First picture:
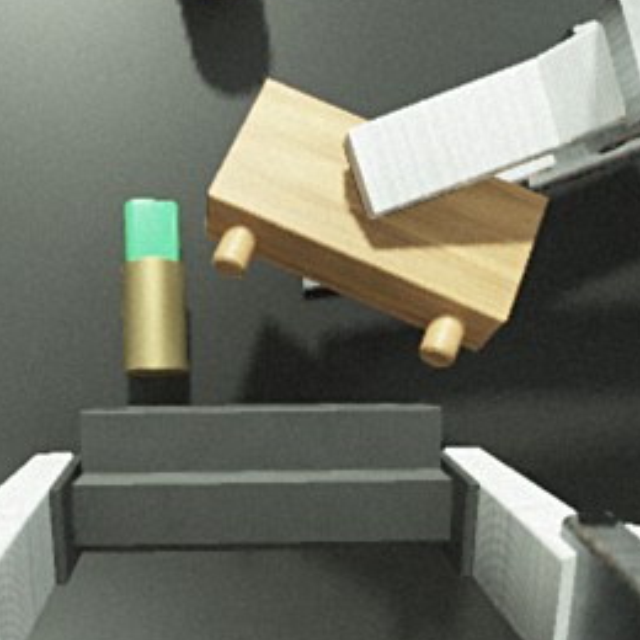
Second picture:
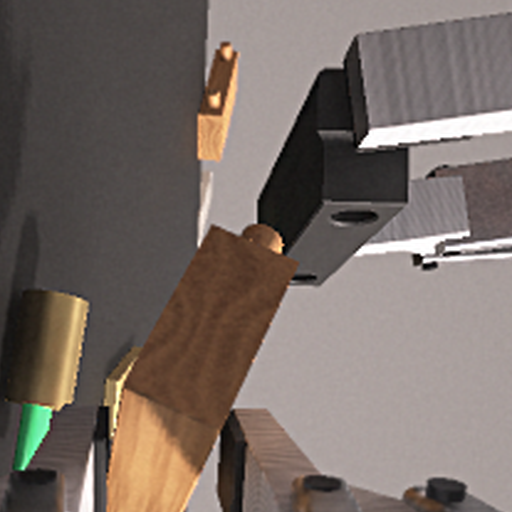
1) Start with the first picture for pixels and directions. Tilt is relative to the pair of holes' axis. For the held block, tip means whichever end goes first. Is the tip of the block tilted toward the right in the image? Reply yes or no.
no
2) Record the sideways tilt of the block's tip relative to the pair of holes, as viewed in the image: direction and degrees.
Left, 21.5°
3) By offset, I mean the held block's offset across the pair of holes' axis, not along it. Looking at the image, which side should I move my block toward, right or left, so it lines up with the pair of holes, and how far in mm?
Left, 13.4 mm
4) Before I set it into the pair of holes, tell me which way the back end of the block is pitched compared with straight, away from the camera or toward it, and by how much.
Away from the camera by 28.1°
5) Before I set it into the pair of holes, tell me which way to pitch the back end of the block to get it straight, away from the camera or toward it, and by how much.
Toward the camera by 28.1°
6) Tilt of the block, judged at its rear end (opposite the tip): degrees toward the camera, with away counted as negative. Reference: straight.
-28.1°
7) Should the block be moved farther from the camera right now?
No
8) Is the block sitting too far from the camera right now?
Yes
